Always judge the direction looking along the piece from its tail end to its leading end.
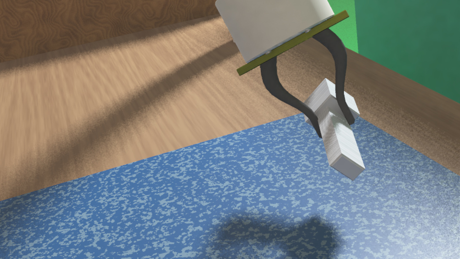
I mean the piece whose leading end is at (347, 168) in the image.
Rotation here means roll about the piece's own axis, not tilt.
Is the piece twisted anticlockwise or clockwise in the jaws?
clockwise

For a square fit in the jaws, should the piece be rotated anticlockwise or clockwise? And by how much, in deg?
22.5° anticlockwise
